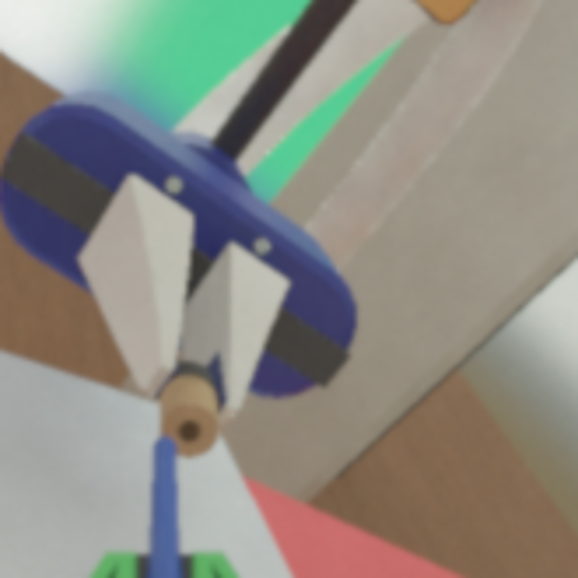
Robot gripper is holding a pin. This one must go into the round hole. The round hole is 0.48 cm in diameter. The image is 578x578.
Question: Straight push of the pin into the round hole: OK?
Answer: Not yet. Swing the pin's back end 6.7° away from the camera, pivoting on its leading end. Shift the pin 0.0047 m right and 0.0018 m away from the camera. Then slide it straight in.

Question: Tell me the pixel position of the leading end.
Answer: [164, 447]

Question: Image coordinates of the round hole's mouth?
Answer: [189, 431]

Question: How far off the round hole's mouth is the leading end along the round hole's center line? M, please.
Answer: 0.0101 m

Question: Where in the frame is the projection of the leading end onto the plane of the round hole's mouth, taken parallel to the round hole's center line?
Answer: [165, 423]
